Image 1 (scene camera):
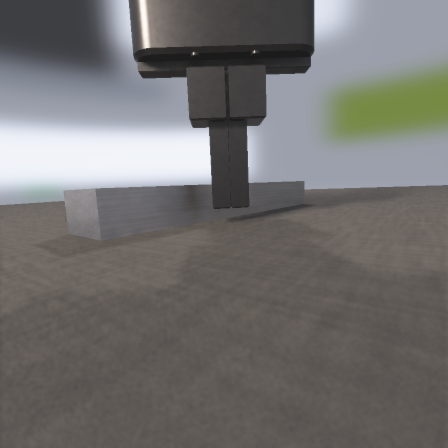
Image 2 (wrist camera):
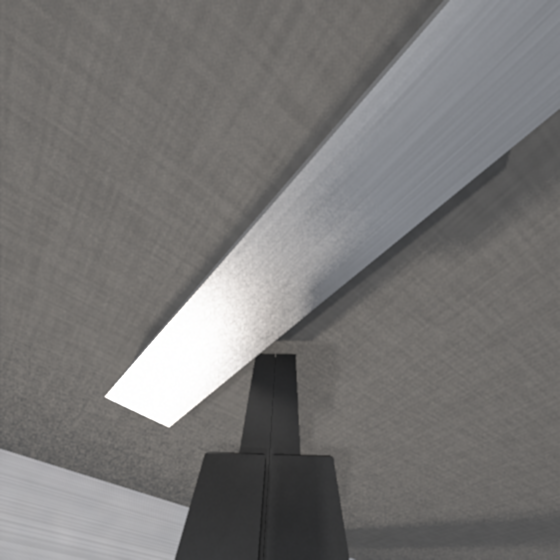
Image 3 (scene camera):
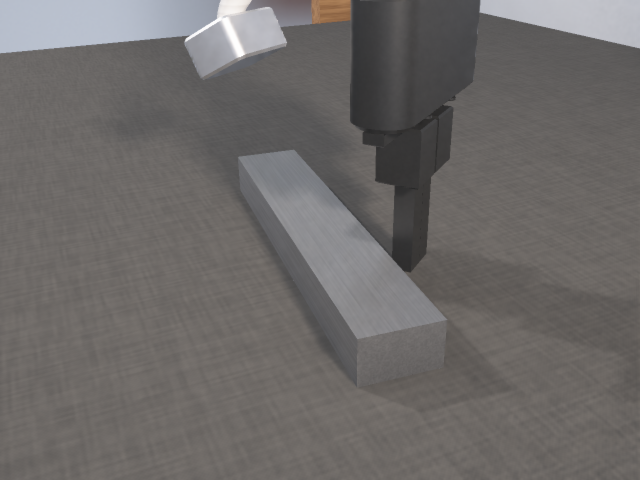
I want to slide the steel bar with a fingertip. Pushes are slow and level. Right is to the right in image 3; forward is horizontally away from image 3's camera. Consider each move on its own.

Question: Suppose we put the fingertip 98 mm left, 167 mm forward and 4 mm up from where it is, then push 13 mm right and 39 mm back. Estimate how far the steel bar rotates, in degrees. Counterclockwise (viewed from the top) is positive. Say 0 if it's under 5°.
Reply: 0

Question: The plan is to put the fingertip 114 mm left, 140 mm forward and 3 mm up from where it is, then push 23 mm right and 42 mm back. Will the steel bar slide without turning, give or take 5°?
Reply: Yes.

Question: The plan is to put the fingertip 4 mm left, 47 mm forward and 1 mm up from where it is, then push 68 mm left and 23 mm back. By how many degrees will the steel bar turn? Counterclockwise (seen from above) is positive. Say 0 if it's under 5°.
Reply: 22
